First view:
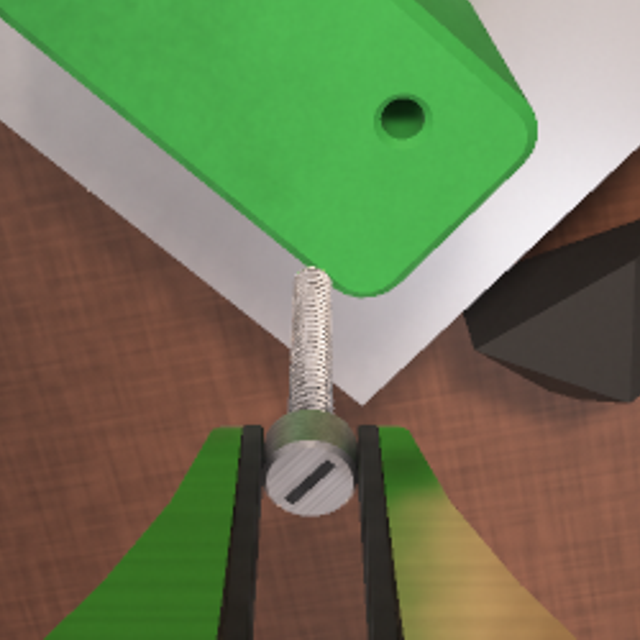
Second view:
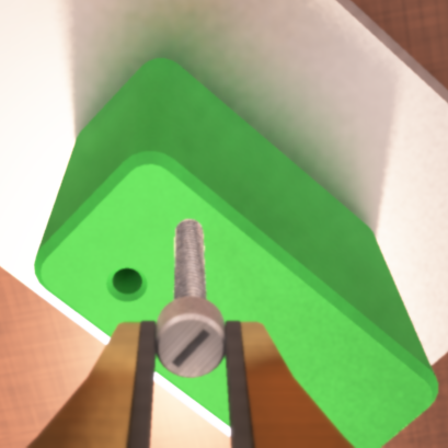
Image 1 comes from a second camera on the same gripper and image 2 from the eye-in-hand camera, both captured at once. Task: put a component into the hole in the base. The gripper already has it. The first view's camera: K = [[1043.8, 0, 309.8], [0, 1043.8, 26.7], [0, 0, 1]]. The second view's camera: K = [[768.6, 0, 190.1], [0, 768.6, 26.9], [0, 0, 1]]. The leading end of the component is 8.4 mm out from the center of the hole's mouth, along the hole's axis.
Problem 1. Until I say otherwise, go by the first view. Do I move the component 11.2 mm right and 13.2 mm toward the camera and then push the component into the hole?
No. Swing the component's back end 4.4 deg toward the camera, pivoting on its tip. Then make that move, and guide it straight in.
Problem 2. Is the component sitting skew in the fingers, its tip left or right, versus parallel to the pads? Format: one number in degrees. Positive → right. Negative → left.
+0.5
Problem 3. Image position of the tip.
(312, 282)
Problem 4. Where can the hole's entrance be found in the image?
(403, 121)
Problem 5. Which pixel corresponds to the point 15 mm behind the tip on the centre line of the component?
(311, 380)
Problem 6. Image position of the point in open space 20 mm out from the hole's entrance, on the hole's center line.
(422, 204)
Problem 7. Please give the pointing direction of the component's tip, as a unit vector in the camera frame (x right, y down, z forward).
[0.01, -0.35, 0.94]
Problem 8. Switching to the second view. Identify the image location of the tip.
(189, 231)
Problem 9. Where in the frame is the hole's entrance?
(126, 284)
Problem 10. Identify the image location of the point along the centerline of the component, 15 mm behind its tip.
(189, 288)
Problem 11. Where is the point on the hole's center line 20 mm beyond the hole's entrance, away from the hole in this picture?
(114, 375)
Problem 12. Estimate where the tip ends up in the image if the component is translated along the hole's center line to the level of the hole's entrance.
(189, 201)
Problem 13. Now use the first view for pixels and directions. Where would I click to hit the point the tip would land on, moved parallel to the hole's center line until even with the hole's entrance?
(312, 243)
